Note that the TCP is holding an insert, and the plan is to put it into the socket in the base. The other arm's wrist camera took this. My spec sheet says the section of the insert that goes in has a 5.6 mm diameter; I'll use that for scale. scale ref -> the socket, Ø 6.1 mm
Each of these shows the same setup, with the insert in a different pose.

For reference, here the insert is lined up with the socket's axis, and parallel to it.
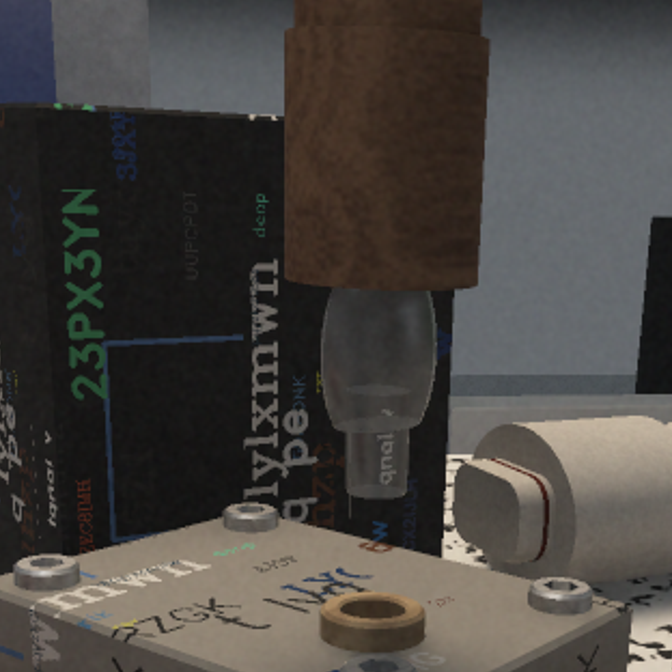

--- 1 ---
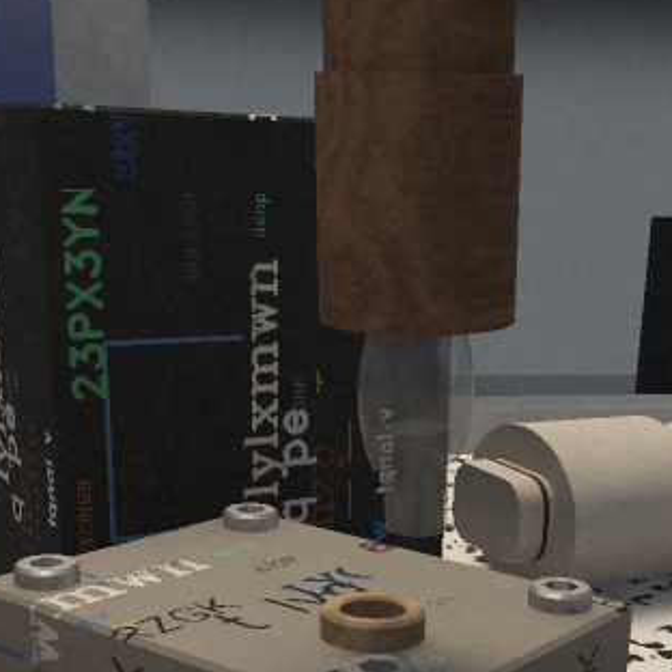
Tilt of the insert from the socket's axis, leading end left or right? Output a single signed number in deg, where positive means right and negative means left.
2
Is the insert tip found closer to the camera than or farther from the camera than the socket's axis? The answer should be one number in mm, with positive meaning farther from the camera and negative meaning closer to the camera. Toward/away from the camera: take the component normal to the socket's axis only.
-1.7

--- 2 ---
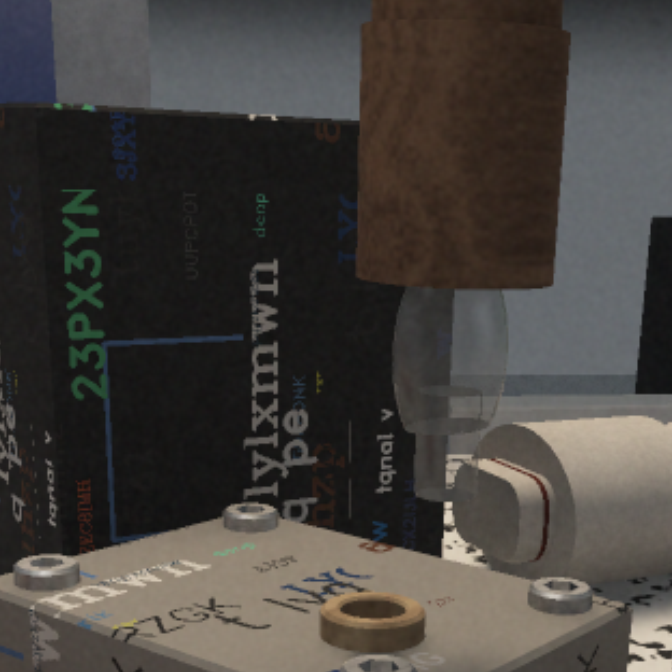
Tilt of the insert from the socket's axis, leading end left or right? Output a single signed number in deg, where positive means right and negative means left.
0
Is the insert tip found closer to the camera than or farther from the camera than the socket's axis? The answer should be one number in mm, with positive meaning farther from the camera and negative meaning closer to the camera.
-2.1

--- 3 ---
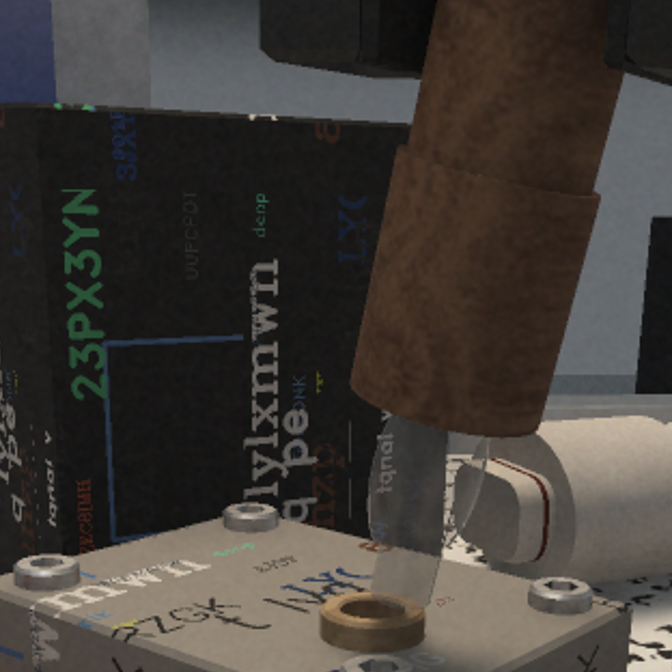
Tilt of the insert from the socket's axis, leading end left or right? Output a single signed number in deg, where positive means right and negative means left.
-10
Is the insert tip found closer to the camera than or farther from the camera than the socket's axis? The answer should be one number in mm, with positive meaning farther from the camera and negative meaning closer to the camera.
-3.0

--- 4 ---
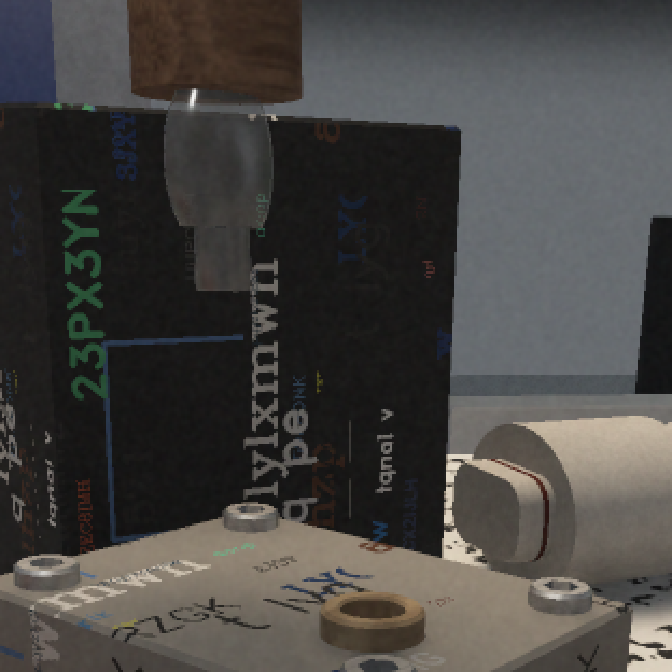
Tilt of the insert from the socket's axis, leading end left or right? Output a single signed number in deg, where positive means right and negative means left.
1
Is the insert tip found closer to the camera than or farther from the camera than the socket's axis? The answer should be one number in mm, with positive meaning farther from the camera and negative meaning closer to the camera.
23.0

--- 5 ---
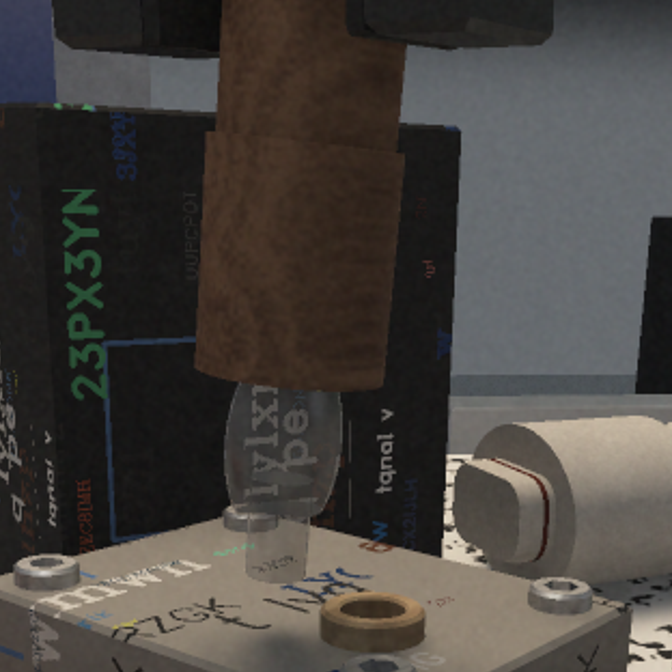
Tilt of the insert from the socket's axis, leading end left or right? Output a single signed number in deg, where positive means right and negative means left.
-4

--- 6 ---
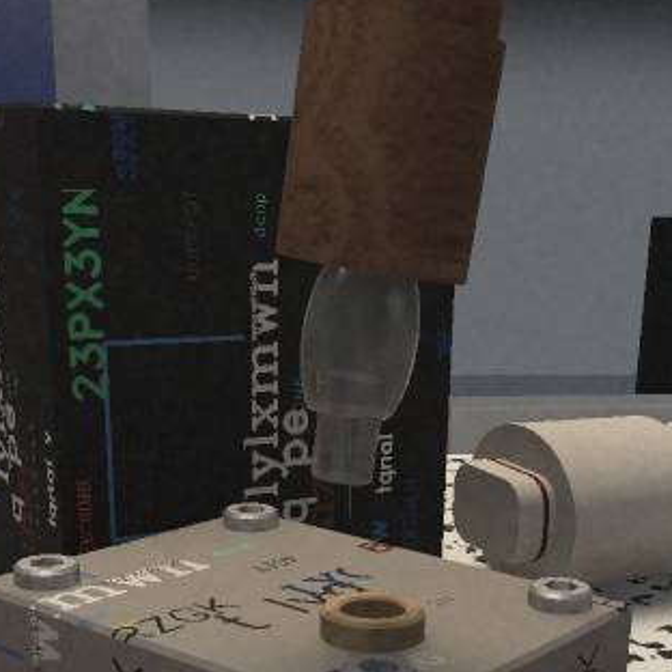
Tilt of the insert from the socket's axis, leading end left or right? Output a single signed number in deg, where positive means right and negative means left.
-7
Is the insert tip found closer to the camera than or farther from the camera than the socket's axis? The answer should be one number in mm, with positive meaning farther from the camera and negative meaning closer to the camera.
0.3

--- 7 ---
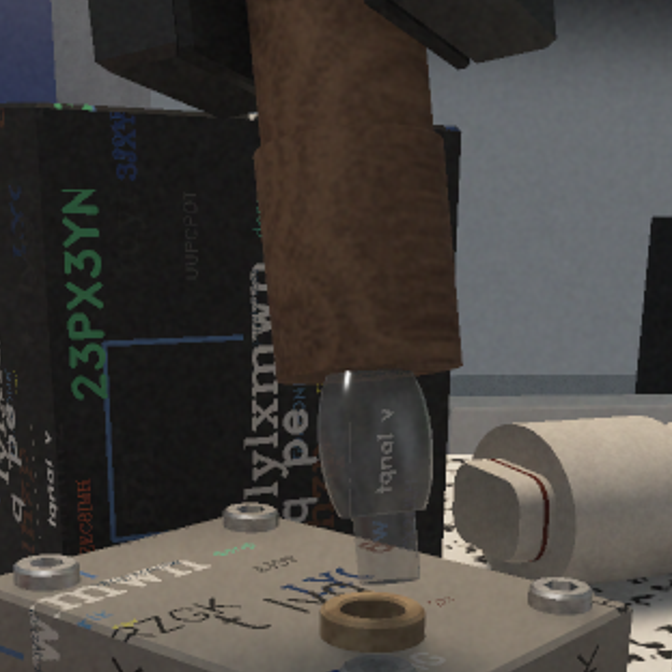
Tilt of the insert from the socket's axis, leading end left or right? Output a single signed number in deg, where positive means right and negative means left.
7
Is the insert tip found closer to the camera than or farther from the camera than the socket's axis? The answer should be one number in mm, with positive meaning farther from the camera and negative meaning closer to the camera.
-3.2
